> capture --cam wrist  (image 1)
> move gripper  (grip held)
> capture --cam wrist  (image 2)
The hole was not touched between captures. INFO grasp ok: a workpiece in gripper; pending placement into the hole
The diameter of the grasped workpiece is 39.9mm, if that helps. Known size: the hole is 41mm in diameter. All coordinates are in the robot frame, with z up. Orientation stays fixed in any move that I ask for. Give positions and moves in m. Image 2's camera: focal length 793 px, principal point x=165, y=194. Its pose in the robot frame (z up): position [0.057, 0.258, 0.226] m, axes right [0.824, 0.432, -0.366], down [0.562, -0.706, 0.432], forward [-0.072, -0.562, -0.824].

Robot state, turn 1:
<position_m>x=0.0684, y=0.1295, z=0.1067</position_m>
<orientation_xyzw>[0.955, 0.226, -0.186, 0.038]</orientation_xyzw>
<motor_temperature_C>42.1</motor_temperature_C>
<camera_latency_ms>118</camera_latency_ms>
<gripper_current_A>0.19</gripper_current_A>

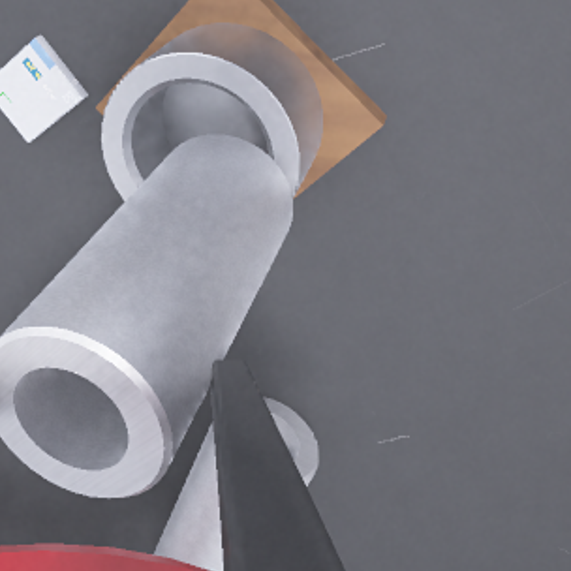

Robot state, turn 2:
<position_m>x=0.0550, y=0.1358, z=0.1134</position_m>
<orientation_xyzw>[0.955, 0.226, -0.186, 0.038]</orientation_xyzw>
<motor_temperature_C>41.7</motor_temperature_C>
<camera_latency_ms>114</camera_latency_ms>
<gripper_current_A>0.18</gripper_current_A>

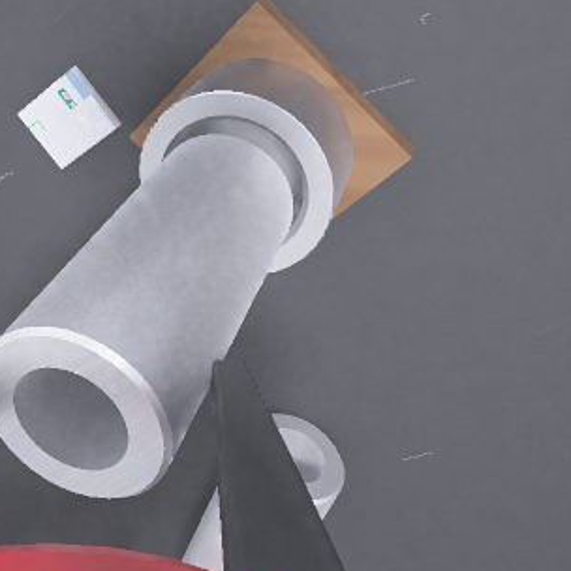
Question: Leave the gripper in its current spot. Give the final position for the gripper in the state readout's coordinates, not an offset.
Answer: x=0.0550, y=0.1358, z=0.1134

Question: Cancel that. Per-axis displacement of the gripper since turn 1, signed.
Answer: x=-0.0134, y=0.0063, z=0.0067

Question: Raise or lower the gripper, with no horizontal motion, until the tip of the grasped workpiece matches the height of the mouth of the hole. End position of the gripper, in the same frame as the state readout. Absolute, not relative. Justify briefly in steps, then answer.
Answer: Now at x=0.0550, y=0.1358, z=0.1134
Move by x=0.0000, y=0.0000, z=-0.0080
x: 0.0550 + 0.0000 = 0.0550
y: 0.1358 + 0.0000 = 0.1358
z: 0.1134 - 0.0080 = 0.1054
Answer: x=0.0550, y=0.1358, z=0.1054
